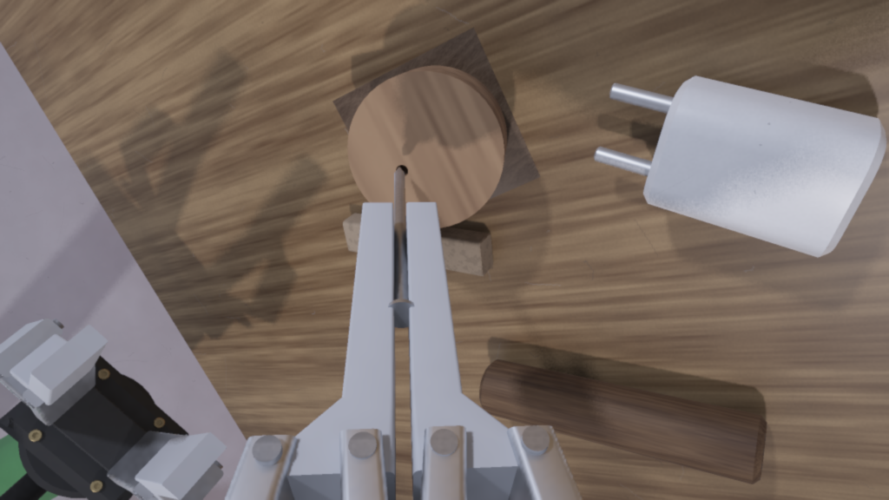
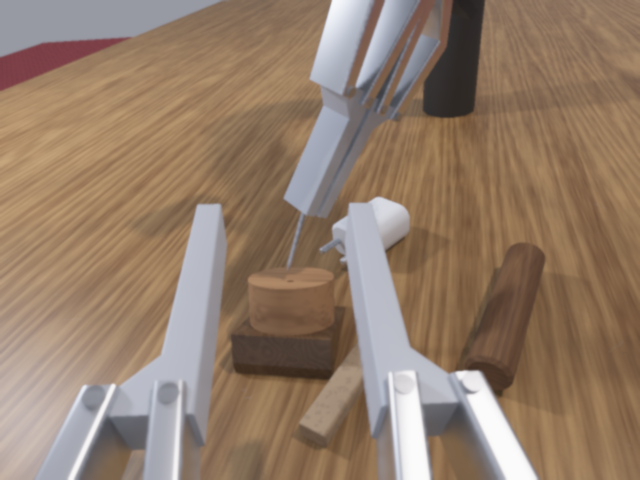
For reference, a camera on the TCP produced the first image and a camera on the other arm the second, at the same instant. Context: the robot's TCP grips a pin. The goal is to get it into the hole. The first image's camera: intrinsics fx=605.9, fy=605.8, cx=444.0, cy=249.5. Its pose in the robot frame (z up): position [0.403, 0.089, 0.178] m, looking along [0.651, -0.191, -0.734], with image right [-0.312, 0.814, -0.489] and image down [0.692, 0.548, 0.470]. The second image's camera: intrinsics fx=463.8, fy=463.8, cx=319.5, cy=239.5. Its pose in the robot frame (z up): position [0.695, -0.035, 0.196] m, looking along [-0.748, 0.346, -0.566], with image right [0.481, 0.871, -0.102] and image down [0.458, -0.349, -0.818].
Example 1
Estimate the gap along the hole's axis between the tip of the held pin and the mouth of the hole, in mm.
4.6 mm

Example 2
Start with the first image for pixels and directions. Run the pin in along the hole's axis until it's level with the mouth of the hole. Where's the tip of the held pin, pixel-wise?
(402, 164)

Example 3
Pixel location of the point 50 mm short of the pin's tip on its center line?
(400, 262)

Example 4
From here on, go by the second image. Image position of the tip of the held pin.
(287, 272)

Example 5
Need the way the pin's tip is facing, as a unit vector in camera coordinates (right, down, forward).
[-0.27, 0.95, 0.15]

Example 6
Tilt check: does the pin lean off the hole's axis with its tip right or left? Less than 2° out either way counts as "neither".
Left

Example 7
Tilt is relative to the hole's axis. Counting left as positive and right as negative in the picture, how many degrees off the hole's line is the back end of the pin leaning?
-17°

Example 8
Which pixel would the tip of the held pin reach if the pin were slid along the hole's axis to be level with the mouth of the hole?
(287, 280)

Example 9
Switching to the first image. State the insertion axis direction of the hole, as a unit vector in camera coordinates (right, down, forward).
[0.13, -0.35, 0.93]

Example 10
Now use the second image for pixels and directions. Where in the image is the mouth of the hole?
(290, 281)

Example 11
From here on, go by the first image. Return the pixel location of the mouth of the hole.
(402, 171)

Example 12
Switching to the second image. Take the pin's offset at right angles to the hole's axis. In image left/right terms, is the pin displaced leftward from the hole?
Yes

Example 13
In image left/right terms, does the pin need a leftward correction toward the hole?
No

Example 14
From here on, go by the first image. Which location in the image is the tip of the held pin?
(399, 167)

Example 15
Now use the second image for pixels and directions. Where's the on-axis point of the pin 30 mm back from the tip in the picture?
(302, 219)

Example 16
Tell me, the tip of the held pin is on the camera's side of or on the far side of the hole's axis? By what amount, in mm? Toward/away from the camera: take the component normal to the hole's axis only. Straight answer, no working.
Far side, 1.5 mm

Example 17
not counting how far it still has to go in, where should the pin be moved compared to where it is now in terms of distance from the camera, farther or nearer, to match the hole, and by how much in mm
nearer, 1.5 mm

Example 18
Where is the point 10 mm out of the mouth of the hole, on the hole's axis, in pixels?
(289, 263)

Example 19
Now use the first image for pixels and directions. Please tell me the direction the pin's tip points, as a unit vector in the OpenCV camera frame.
[-0.07, -0.54, 0.84]
